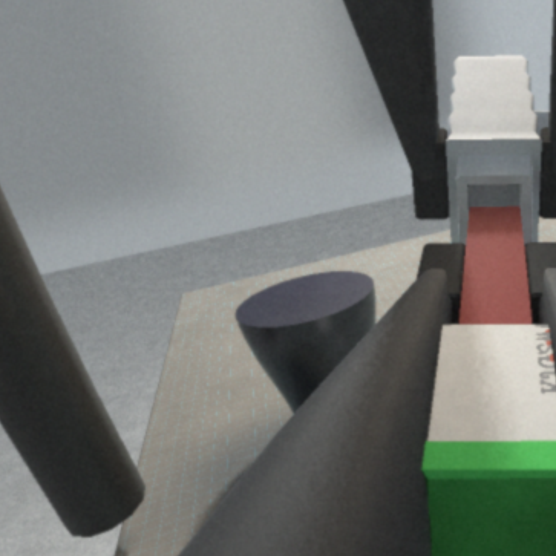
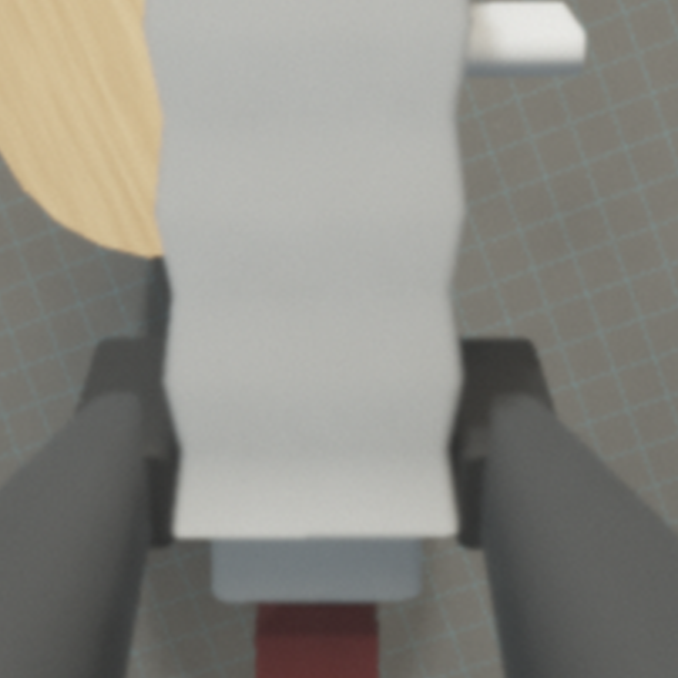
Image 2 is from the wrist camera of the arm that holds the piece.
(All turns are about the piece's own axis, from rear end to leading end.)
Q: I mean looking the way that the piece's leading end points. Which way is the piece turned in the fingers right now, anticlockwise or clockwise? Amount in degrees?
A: 0 degrees

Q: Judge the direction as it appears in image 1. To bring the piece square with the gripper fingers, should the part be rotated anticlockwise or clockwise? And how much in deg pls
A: 0 degrees
